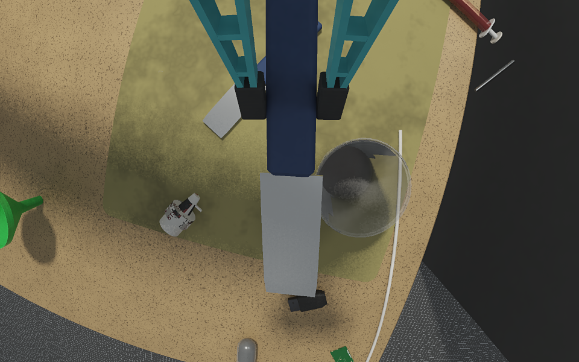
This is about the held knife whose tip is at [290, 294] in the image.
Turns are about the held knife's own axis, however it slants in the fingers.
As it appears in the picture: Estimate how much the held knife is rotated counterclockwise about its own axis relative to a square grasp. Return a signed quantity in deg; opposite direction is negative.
-9.4
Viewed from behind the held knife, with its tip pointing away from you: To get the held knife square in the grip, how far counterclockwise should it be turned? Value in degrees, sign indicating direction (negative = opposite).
9.4
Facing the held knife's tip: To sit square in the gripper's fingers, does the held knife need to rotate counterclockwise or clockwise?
clockwise
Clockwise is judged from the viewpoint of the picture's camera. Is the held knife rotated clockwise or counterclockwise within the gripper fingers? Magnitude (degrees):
clockwise, 9.4°
